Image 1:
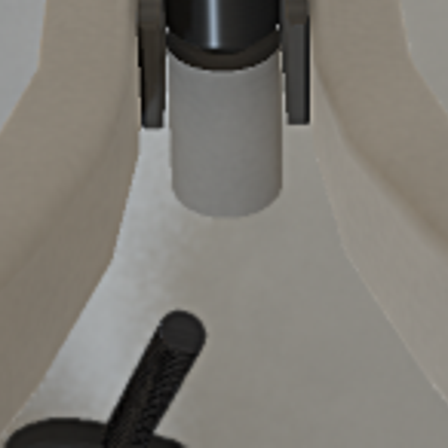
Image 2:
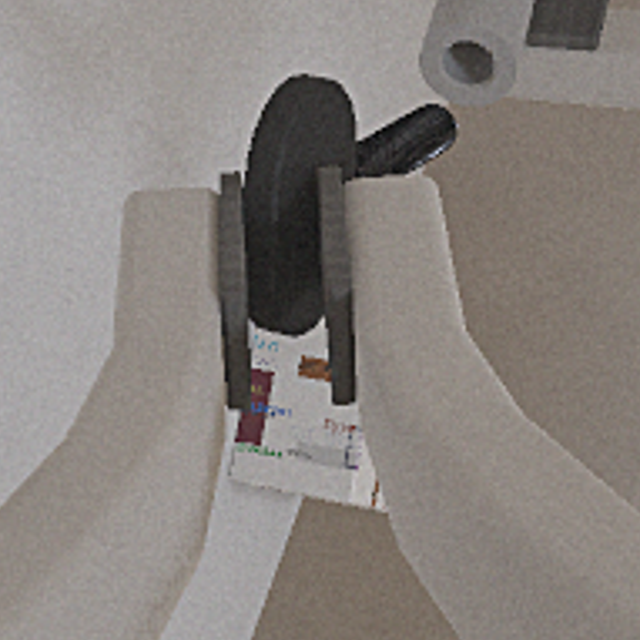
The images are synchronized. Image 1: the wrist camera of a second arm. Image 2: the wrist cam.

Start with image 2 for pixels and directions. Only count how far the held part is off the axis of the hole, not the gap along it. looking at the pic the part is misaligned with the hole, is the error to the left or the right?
to the left
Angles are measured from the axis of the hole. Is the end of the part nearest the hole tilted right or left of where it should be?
right
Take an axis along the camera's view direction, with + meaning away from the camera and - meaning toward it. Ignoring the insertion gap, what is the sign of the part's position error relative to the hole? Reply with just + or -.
-
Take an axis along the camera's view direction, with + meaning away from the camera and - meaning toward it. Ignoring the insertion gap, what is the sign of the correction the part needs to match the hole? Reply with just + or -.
+
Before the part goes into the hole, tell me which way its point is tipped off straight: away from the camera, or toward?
Away
